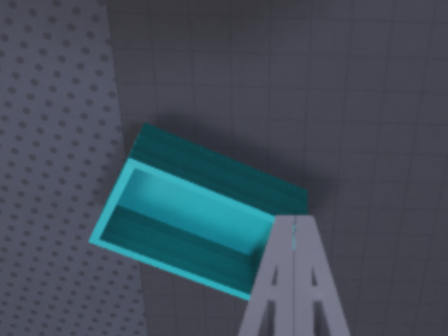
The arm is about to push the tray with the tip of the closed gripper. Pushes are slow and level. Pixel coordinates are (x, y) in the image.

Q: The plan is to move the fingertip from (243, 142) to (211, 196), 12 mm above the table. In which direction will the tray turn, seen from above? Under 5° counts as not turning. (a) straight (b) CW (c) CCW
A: a

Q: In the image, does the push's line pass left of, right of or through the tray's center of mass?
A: Through it

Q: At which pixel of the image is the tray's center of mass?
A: (202, 210)

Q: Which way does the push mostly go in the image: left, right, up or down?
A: down
